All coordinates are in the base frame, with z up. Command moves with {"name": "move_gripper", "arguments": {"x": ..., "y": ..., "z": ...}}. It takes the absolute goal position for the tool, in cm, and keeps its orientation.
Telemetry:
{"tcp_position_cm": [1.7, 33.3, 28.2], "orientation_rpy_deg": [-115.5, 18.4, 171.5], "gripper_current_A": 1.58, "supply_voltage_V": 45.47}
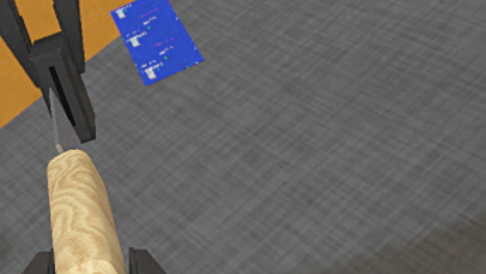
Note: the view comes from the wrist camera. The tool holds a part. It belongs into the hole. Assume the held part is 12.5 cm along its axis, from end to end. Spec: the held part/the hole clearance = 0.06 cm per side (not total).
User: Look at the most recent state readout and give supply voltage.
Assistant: 45.47 V
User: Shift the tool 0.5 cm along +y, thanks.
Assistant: {"name": "move_gripper", "arguments": {"x": 1.7, "y": 33.8, "z": 28.2}}
